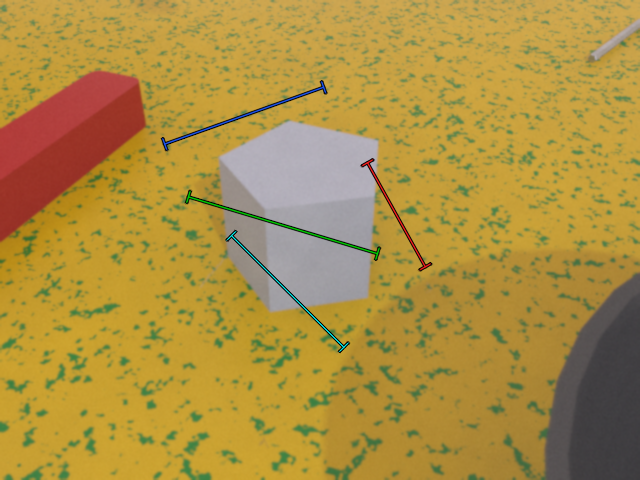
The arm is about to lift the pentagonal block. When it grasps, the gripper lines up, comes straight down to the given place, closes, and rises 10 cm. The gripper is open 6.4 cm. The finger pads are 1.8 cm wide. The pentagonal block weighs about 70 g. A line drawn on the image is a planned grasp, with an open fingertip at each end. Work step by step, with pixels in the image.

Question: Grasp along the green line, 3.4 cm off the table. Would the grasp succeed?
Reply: Open fingertips: [188, 196] and [377, 253]
Way in: clear.
The fingers overlap it by 0.7 cm from their tips.
They meet a corner or a slope.
That's too steep for friction to hold.
Answer: No.
